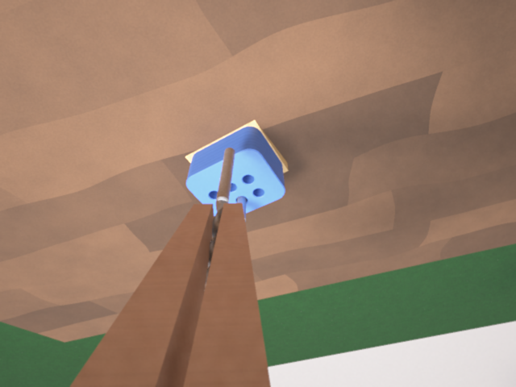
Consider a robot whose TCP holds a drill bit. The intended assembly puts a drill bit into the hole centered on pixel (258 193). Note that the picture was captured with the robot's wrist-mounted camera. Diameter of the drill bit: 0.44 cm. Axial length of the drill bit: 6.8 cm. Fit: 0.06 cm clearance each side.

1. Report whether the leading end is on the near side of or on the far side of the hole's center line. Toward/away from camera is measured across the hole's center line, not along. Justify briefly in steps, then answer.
Leading end at [230, 151], hole at [258, 193]
Gap along the axis ≈ 6.5 mm
Pushed straight in, it lands at [230, 142]
Its miss has a component of 49.3 px to the near side
Scale that way ≈ 1.74 px/mm
Offset = 49.3 / 1.74 = 28.3 mm
Answer: near side
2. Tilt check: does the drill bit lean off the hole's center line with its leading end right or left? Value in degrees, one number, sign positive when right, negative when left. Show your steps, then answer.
Leading end at [230, 151]
30 mm back along its center line: [222, 200]
If it were straight, that would be at [225, 200]
The difference has a component of 3.0 px left
At about 2.9 px/mm, that's 3.0 / 2.9 = 1.0 mm
Its back end leans asin(1.0 / 30) = 2° that way, so its leading end points right
Answer: 2
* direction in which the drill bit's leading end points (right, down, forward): [0.02, -0.66, 0.75]
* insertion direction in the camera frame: [-0.01, -0.66, 0.75]
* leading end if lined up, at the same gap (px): [258, 202]
